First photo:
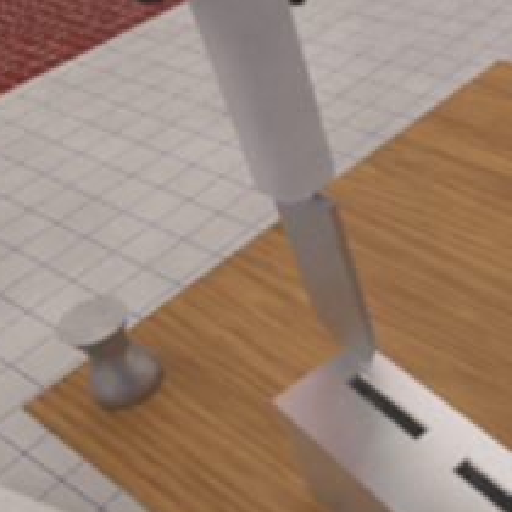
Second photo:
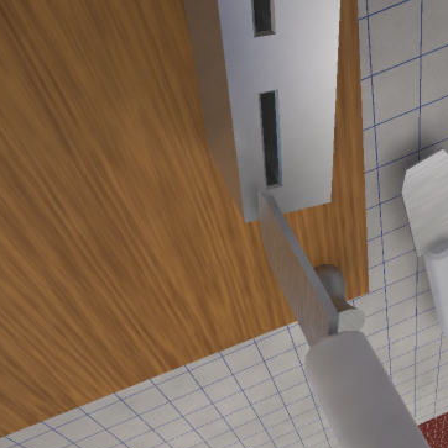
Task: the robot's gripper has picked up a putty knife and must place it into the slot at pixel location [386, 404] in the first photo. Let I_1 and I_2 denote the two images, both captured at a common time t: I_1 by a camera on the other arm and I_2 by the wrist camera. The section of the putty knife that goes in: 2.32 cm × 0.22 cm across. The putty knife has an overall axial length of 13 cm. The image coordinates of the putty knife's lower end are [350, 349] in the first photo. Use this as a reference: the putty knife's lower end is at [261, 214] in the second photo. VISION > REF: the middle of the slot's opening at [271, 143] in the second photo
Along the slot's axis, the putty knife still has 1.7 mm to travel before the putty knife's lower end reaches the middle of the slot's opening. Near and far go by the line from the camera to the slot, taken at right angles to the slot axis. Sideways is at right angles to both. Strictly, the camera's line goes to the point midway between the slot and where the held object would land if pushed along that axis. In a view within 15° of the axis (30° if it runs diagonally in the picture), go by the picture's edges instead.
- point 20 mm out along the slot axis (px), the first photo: [371, 347]
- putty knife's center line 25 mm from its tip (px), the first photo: [326, 273]
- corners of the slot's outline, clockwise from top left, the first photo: [348, 382], [359, 374], [427, 428], [416, 438]
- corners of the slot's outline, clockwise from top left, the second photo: [261, 95], [275, 92], [280, 184], [267, 187]
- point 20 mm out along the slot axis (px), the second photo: [299, 189]
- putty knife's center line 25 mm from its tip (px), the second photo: [293, 275]
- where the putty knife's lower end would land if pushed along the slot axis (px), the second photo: [259, 210]
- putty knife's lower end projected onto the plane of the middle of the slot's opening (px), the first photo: [352, 353]
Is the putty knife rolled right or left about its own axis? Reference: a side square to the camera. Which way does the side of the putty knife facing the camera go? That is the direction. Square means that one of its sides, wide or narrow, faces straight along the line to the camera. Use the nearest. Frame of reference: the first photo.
right
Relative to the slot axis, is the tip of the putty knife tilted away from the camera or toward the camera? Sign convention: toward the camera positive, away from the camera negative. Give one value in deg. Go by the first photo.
1
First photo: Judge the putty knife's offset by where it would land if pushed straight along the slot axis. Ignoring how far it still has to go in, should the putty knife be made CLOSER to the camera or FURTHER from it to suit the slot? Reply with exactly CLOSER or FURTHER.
CLOSER
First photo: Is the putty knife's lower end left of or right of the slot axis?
left
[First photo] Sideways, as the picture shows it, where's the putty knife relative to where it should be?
Too far left
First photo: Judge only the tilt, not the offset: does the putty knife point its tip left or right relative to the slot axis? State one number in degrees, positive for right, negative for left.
1
